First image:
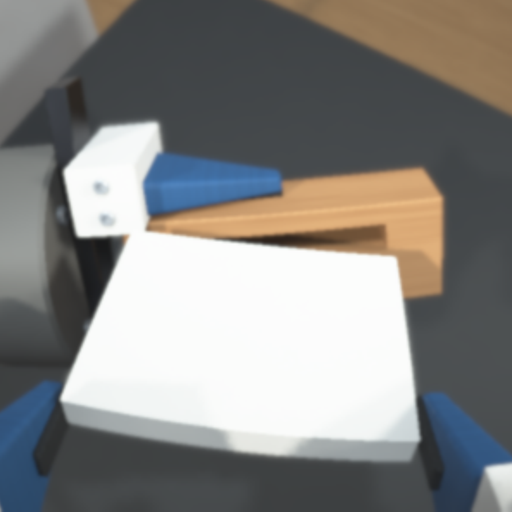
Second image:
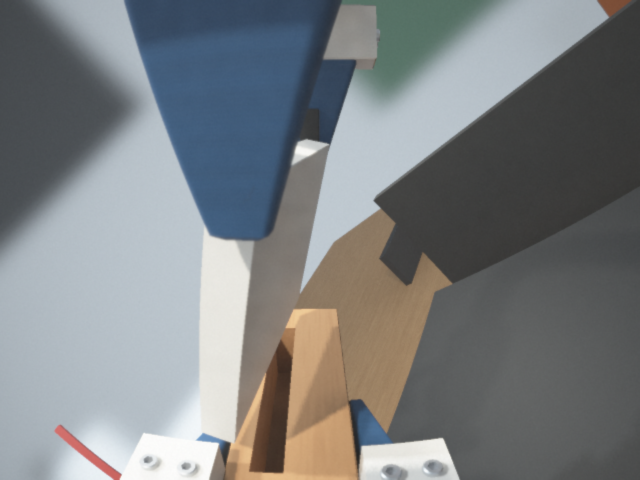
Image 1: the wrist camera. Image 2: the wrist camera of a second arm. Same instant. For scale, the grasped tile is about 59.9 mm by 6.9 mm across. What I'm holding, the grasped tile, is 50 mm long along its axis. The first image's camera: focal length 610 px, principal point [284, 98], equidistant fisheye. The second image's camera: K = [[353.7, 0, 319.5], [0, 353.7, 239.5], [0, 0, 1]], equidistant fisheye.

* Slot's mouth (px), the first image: [265, 247]
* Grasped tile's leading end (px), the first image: [262, 257]
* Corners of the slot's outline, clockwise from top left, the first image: [143, 242], [386, 223], [387, 249], [148, 267]
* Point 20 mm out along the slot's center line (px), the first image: [263, 288]
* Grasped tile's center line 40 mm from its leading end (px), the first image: [242, 395]
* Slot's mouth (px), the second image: [277, 384]
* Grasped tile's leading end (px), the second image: [261, 350]
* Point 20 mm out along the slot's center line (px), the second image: [272, 321]
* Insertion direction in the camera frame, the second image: [0.00, 0.96, 0.29]
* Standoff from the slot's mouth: 12 mm
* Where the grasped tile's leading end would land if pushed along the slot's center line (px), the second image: [265, 384]
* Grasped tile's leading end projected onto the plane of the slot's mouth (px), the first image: [263, 235]

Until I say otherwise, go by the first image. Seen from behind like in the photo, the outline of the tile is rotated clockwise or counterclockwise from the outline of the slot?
clockwise

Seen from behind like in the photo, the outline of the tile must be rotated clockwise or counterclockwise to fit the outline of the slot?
counterclockwise

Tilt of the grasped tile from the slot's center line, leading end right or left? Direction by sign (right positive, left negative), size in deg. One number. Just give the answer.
3.2

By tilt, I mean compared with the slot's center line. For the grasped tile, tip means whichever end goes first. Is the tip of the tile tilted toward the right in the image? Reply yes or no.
yes

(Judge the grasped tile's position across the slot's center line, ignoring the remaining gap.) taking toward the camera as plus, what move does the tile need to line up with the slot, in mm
-3 mm

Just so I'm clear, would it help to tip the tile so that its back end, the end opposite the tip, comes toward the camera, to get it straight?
Yes

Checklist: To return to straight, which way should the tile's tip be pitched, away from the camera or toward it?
The tip should be pitched 11.7° away from the camera.

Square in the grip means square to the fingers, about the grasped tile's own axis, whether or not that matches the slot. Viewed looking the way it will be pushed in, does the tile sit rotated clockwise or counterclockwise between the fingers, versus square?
clockwise
